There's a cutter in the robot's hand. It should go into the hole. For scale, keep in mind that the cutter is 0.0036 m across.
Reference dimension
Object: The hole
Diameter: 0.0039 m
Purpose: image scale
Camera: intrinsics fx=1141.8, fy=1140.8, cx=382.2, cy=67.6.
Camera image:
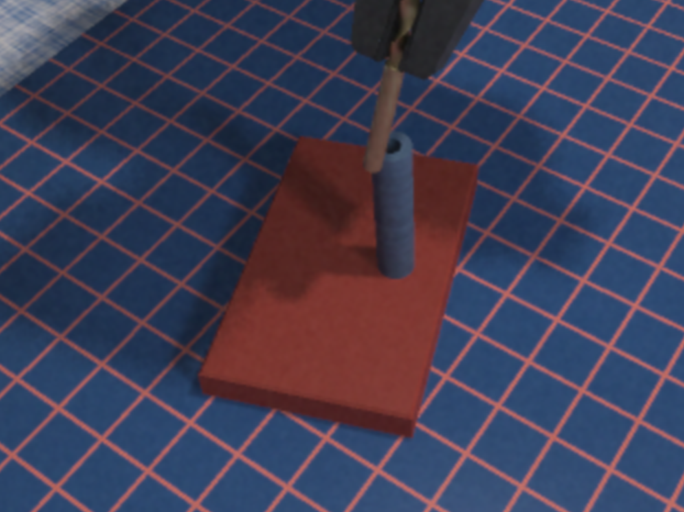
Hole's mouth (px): (391, 146)
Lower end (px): (371, 166)
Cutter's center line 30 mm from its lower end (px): (401, 37)
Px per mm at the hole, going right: 5.3
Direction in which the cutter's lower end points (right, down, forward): [-0.17, 0.77, 0.62]
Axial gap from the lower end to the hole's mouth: 2.8 mm
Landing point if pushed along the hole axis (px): (372, 177)
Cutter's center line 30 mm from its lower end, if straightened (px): (364, 42)
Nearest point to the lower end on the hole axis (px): (390, 135)

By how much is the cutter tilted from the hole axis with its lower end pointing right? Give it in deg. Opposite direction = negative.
-11.8

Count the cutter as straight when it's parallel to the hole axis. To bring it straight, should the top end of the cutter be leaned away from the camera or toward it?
Lean it 3.0 degrees toward the camera.

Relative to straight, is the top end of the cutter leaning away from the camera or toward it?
It leans 3.0 degrees away from the camera.

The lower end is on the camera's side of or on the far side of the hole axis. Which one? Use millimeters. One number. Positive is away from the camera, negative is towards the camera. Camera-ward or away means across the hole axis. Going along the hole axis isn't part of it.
-7.7
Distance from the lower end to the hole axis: 8.5 mm
